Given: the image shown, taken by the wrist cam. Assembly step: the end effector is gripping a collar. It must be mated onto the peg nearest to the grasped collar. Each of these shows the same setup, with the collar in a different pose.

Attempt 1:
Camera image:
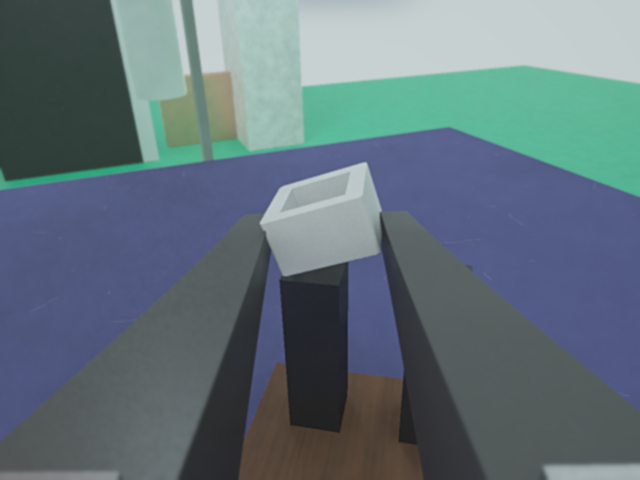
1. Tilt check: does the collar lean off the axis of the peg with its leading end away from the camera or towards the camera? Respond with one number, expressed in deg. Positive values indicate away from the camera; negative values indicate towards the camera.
-3
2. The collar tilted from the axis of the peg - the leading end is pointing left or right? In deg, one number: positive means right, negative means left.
18
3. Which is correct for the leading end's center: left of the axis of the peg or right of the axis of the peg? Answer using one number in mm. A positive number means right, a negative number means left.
5.7
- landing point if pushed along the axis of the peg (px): [335, 264]
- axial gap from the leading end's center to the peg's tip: 7.1 mm

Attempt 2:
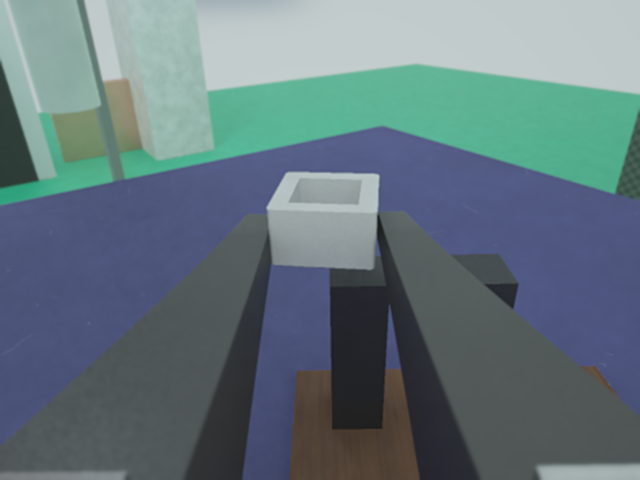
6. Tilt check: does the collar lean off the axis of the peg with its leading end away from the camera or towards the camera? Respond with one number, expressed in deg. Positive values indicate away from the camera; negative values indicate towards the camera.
0
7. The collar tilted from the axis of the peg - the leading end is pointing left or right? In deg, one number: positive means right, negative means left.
0
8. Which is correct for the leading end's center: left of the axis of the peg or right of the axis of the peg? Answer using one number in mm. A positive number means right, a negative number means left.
-8.5
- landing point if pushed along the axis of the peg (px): [328, 272]
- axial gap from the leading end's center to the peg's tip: 9.4 mm

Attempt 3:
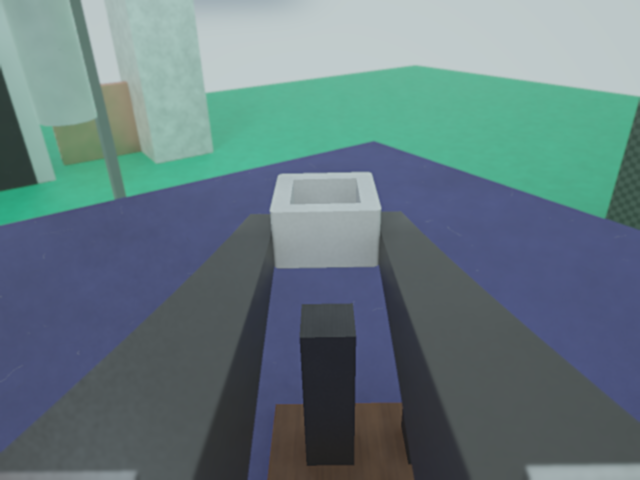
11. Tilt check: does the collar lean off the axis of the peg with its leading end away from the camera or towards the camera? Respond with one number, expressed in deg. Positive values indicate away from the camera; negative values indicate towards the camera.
0
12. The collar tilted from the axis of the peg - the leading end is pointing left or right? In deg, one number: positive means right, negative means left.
0
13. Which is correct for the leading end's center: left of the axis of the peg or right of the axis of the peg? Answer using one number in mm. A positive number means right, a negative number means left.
0.0
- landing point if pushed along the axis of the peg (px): [327, 319]
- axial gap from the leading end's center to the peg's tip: 26.0 mm

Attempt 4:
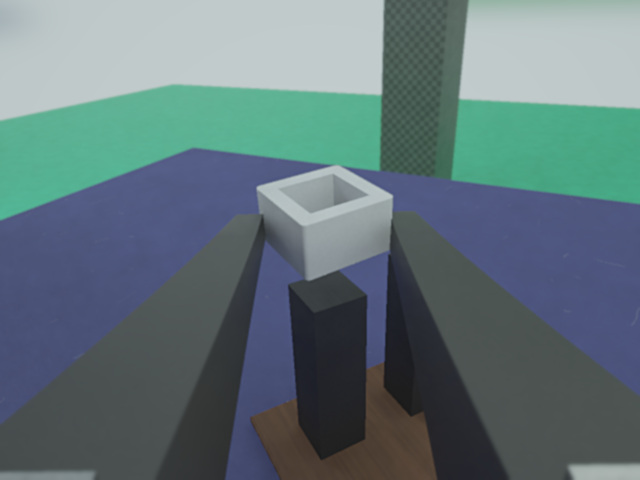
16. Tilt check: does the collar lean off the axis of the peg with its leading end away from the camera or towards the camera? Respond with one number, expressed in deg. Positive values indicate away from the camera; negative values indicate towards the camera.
4
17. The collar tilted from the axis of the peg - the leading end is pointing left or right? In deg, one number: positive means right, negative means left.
0
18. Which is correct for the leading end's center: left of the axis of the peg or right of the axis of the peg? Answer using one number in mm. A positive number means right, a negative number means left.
-0.1
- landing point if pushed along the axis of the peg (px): [325, 280]
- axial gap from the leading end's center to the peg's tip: 11.9 mm
